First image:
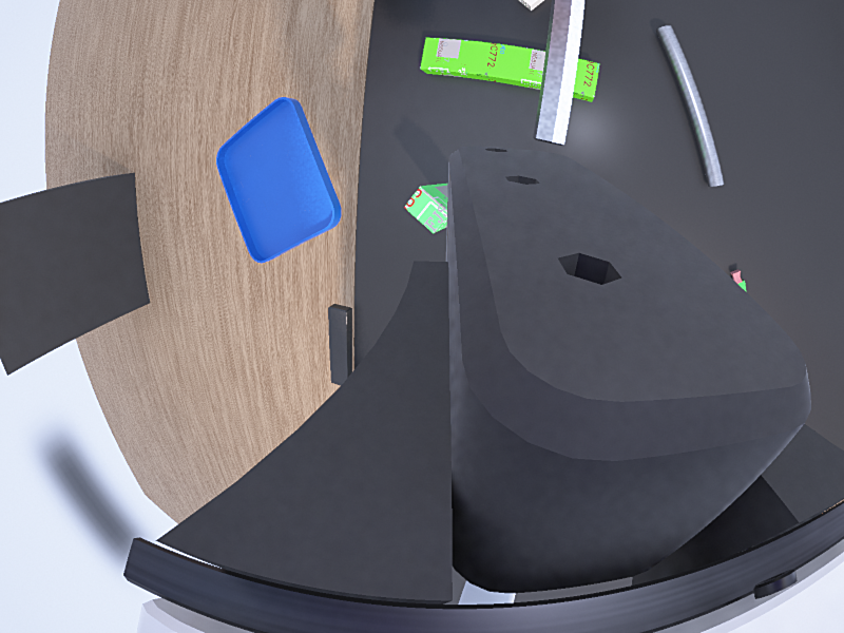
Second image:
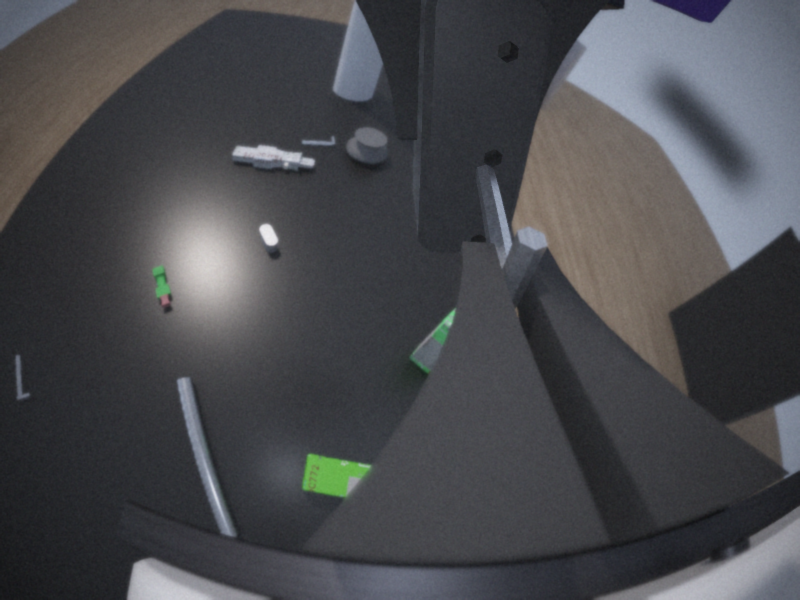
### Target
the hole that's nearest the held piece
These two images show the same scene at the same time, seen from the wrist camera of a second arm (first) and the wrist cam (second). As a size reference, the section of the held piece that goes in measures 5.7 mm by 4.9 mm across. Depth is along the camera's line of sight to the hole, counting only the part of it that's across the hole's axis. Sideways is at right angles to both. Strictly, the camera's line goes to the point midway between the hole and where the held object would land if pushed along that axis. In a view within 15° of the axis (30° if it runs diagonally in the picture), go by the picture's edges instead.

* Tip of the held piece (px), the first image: (548, 142)
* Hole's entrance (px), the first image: (522, 179)
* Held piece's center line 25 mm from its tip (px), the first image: (567, 7)
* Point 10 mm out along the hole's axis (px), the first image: (527, 122)
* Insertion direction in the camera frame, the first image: [0.00, 0.82, 0.57]
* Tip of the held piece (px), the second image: (484, 172)
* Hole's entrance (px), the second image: (493, 158)
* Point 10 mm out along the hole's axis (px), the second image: (501, 174)
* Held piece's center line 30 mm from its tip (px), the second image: (499, 245)
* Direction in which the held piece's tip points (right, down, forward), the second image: [0.06, -0.80, 0.59]
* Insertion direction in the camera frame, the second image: [-0.03, -0.76, 0.65]
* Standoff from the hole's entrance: 6.8 mm
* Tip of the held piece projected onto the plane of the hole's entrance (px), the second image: (479, 161)
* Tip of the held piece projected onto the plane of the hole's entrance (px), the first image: (544, 180)
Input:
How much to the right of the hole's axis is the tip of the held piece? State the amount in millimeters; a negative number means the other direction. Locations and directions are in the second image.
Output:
-4.1
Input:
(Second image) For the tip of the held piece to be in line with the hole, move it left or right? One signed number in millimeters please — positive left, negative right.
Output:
-4.1
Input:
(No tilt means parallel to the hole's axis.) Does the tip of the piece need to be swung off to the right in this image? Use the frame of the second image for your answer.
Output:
No.
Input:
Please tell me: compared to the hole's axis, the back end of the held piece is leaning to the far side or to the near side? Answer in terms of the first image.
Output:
Far side
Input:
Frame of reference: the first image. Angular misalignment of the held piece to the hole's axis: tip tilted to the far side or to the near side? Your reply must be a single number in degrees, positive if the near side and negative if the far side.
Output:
+5
